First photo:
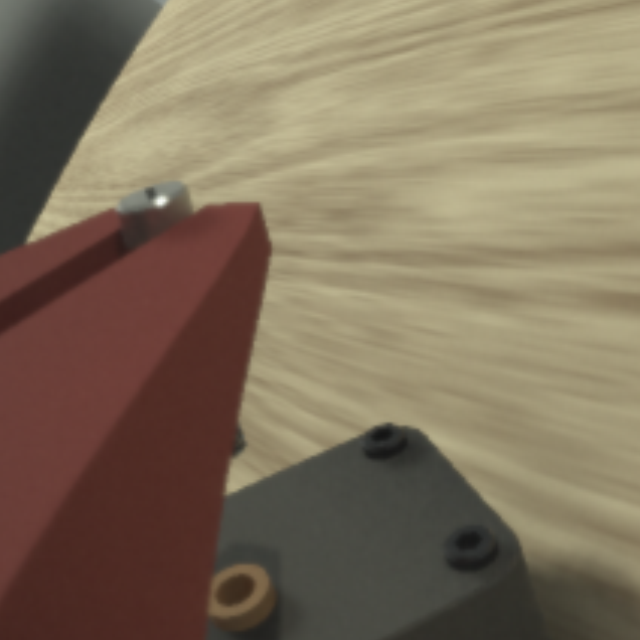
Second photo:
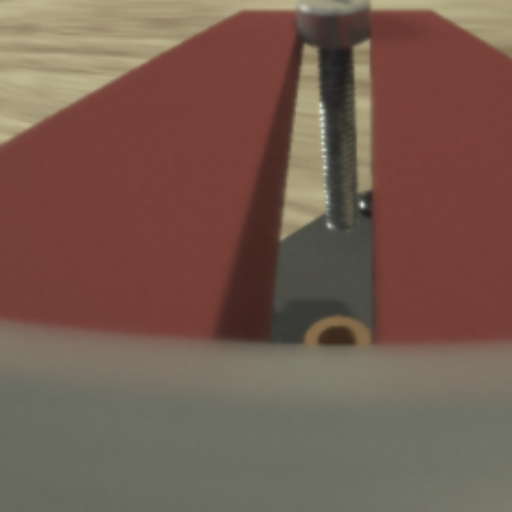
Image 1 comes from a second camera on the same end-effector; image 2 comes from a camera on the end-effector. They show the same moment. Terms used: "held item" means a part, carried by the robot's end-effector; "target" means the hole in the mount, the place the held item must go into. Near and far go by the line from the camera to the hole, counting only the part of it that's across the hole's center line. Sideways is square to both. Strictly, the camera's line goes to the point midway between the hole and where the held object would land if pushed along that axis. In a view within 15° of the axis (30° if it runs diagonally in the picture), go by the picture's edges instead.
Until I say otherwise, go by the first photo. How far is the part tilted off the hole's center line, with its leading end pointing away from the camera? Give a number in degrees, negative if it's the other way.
-2.2

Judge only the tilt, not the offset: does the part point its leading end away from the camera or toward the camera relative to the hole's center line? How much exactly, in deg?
2.2 degrees toward

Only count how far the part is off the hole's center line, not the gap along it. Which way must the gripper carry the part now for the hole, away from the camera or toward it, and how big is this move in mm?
Toward the camera, 4.5 mm.

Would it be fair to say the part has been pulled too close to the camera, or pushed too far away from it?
pushed

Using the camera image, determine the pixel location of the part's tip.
[231, 450]

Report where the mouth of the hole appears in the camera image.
[235, 589]

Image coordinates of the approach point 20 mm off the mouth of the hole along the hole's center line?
[162, 434]

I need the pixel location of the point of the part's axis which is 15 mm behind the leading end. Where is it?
[186, 319]

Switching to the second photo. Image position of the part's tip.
[343, 222]

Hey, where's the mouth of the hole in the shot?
[338, 340]

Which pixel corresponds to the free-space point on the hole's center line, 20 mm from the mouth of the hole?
[331, 214]

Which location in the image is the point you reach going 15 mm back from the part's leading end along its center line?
[338, 111]

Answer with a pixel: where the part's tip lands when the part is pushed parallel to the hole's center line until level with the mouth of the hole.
[345, 297]

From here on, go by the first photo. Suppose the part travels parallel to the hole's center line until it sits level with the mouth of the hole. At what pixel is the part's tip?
[272, 544]
